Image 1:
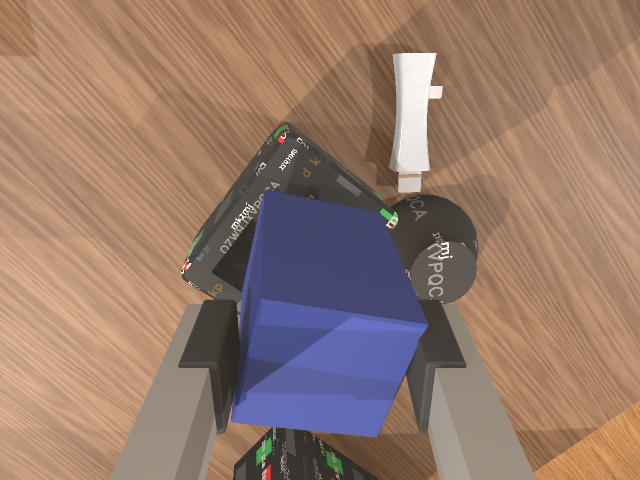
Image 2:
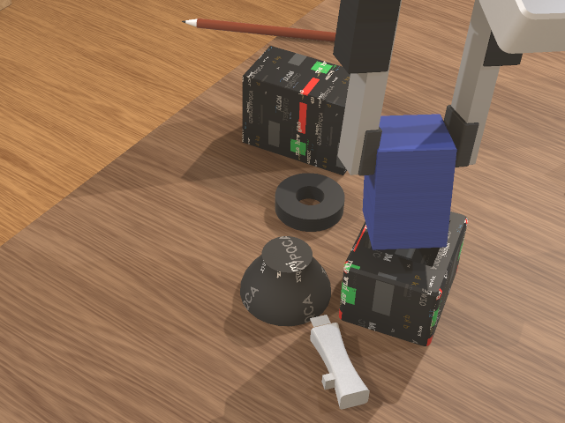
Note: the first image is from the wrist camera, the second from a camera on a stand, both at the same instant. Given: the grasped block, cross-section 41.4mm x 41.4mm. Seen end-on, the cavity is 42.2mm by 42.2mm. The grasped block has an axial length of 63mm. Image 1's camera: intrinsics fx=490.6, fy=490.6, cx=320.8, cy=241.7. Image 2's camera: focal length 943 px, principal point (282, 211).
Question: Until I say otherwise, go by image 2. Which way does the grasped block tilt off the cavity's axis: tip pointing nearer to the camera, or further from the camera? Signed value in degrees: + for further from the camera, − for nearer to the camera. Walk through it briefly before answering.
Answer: Tip at (403, 229)
50 mm back along its center line: (408, 152)
If it were straight, that would be at (413, 162)
The difference has a component of 10.6 px further from the camera
At about 1.16 px/mm, that's 10.6 / 1.16 = 9.1 mm
Its back end leans asin(9.1 / 50) = 10° that way, so its tip points nearer to the camera
So: -10

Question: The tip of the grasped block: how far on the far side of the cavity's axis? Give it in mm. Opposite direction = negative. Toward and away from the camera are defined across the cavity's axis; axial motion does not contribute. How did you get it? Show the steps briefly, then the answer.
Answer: Image 2: tip at (403, 229), cavity at (407, 233)
Image 1: tip at (309, 250), cavity at (286, 261)
Let g be the gap along the axis, d the offset away from image 2's camera, and s the offset to the right in image 2
s ≈ -2.6 mm
In image 2 it looks 1.8 mm out along the axis: 0.73 g + 0.69 d = 1.8
In image 1 it looks 8.6 mm across the axis (right is positive): -0.57 d - 0.82 s = 8.6
Solving: g = 13.2 mm, d = -11.3 mm
So: -11.3

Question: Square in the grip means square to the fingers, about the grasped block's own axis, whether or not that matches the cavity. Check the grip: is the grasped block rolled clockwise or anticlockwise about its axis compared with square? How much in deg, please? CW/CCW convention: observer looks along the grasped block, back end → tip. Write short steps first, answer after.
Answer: Across its tip, its midline runs from (368, 230) to (437, 227)
Square in the fingers, that would run from (371, 235) to (434, 223)
So it's rolled about 15° clockwise
So: 15° clockwise

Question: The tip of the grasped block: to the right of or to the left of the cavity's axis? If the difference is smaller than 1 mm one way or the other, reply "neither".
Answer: Left

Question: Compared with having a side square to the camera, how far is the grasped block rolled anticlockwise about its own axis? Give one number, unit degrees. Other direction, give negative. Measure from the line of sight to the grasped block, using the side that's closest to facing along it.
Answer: 12

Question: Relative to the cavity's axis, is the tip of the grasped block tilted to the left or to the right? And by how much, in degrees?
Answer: 4° right

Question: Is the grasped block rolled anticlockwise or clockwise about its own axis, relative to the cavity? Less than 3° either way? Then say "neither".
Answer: Anticlockwise

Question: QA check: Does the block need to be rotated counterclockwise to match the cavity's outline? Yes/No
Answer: No
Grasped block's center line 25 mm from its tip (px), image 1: (314, 291)
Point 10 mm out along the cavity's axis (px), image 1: (288, 270)
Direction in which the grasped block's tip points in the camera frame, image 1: [-0.09, -0.50, 0.86]
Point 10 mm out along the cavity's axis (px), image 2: (409, 220)
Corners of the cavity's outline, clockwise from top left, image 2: (383, 201), (450, 220), (432, 267), (362, 246)
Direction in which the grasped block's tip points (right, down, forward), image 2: [0.00, 0.85, 0.53]
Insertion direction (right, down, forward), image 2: [-0.03, 0.73, 0.68]
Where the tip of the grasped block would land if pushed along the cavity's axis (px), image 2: (400, 245)
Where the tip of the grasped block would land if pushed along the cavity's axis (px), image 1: (306, 239)

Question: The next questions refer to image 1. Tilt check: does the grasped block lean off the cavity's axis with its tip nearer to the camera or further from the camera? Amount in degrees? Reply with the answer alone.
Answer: 11° nearer

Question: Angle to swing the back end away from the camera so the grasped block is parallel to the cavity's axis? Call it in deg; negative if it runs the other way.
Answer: -11
